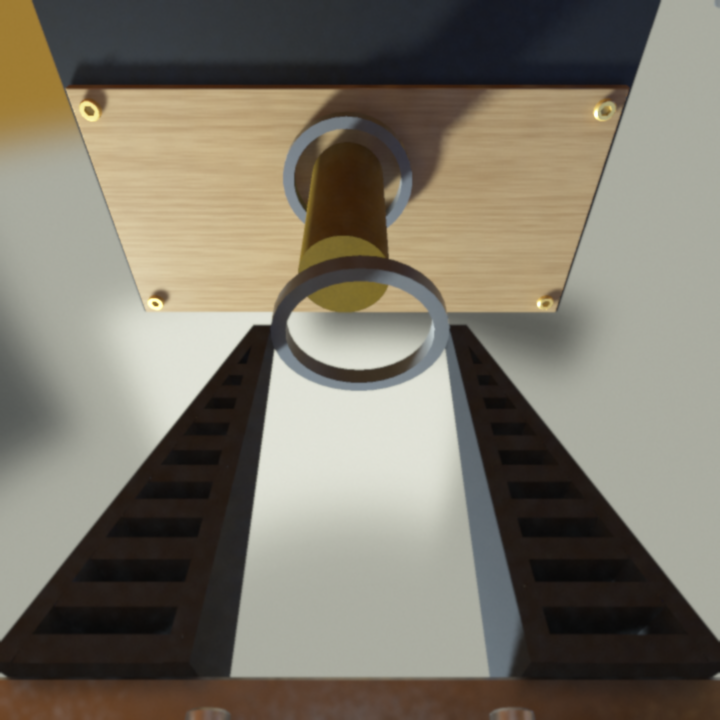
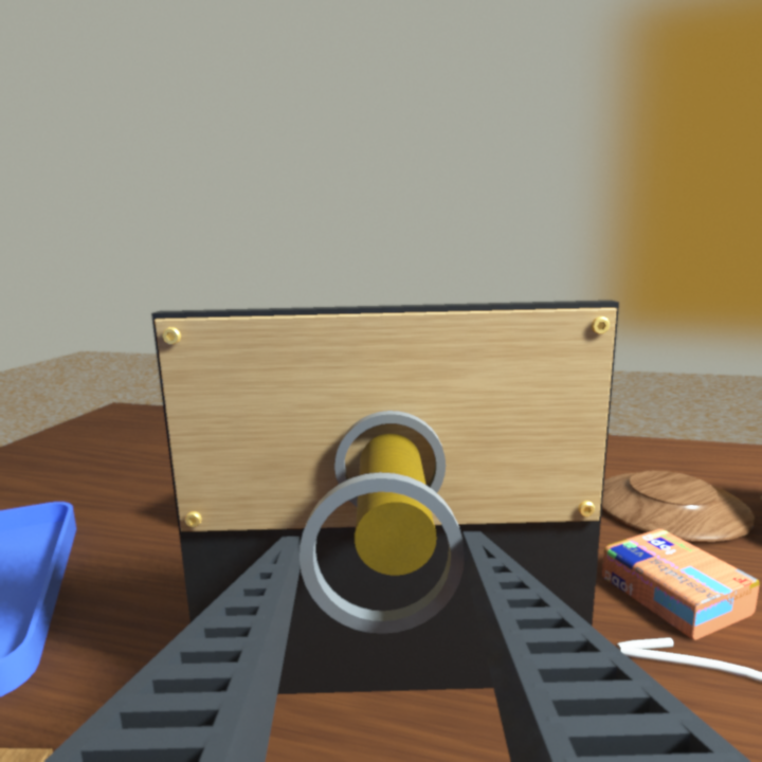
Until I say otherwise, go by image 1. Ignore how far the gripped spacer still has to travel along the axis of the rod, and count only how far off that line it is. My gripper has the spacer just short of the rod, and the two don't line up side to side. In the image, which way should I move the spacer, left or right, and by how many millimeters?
Left, 3.9 mm

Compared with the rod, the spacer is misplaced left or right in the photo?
Right

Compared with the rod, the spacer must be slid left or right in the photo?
Left

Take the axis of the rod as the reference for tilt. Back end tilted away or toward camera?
away

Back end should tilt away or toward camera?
toward

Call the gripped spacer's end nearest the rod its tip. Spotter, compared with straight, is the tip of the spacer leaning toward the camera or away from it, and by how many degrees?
Toward the camera, 6°

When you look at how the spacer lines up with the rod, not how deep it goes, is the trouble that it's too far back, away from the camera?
Yes
